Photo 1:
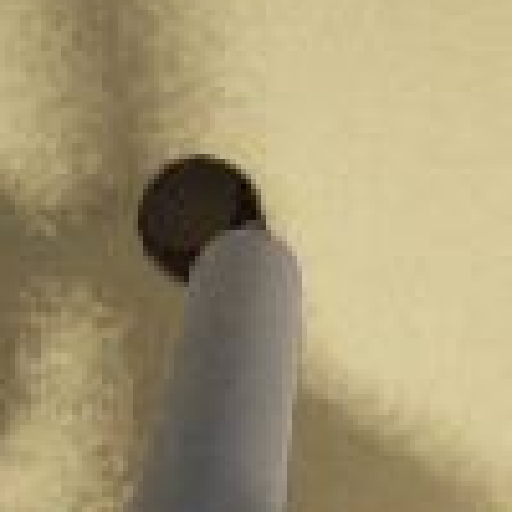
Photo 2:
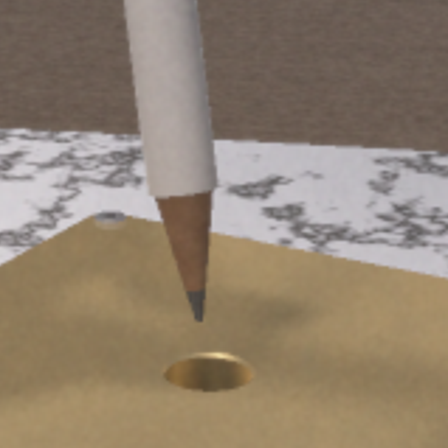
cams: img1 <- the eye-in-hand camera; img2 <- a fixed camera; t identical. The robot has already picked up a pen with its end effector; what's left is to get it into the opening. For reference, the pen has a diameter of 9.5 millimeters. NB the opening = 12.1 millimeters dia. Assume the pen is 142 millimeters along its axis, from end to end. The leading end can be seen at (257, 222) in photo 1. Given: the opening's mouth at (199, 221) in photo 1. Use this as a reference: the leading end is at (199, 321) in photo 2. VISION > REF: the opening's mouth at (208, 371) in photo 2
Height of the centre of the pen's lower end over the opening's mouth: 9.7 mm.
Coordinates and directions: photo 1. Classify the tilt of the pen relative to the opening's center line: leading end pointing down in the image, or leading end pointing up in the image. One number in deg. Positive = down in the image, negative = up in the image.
-12
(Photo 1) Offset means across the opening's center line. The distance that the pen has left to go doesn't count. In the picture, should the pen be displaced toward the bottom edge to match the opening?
Yes
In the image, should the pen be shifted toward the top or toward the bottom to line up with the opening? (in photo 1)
Toward the bottom
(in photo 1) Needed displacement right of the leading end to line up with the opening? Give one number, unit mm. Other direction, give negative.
-4.9
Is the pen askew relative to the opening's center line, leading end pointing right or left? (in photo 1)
Right
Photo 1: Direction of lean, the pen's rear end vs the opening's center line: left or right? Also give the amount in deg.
Left, 7°
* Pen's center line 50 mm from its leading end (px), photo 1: (220, 431)
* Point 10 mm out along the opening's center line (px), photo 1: (205, 230)
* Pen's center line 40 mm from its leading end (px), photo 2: (163, 26)
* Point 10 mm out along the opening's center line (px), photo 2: (209, 305)
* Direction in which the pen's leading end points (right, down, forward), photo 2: [0.13, 0.98, 0.17]
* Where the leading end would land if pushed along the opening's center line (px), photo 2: (198, 385)
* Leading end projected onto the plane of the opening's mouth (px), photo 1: (249, 214)
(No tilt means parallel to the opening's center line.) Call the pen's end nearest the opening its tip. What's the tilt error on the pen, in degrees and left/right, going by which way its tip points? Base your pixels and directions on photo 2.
8° right
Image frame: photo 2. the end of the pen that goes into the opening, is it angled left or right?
right
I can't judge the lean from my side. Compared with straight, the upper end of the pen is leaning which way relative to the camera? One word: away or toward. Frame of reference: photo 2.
away
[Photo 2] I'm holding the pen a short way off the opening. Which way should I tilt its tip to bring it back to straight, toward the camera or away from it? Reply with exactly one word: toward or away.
away
